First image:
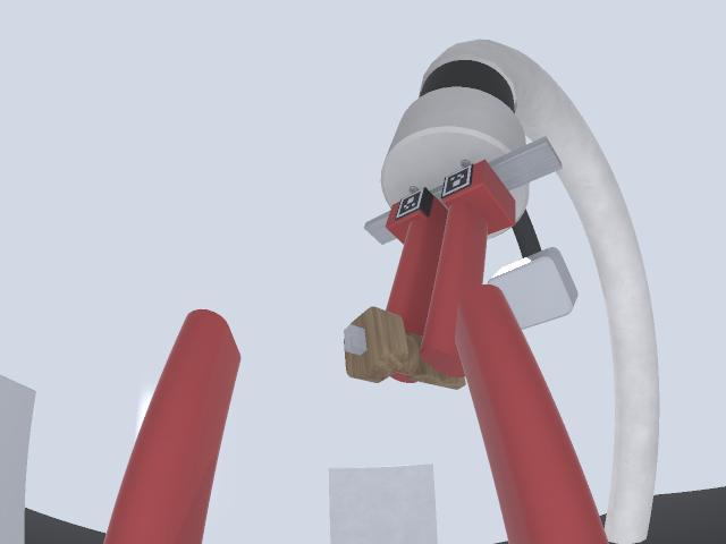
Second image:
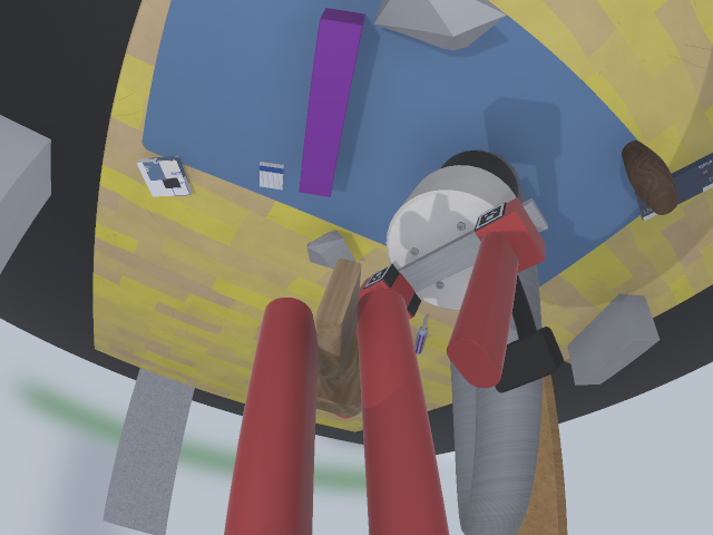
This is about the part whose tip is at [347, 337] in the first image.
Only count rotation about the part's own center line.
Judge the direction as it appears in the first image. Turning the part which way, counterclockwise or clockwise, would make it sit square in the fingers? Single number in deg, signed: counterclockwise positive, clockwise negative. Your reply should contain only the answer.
-18
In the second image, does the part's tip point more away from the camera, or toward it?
away
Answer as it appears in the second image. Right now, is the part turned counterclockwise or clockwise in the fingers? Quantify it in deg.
clockwise, 18 degrees
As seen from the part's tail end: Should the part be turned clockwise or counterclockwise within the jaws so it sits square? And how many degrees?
counterclockwise, 18 degrees
